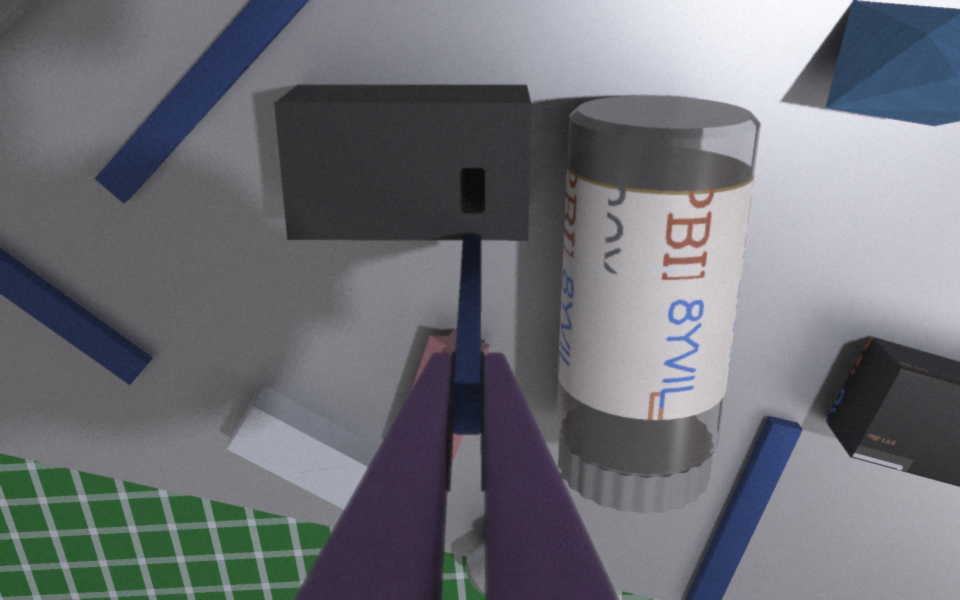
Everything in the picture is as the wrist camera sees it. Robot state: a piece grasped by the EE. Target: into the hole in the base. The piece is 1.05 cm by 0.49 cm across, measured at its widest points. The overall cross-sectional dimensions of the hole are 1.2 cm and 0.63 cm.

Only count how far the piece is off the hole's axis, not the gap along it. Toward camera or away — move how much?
16.3 mm toward the camera.
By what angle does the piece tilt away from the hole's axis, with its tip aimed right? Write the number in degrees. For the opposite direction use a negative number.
-0.6
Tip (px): (472, 253)
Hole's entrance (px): (472, 190)
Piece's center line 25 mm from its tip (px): (470, 289)
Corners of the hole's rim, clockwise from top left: (459, 168), (484, 168), (484, 213), (460, 213)
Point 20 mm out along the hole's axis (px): (470, 214)
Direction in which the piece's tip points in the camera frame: [0.00, -0.39, 0.92]
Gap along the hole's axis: 0.0022 m
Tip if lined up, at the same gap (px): (472, 193)
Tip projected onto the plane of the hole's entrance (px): (472, 250)
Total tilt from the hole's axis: 0.6 deg
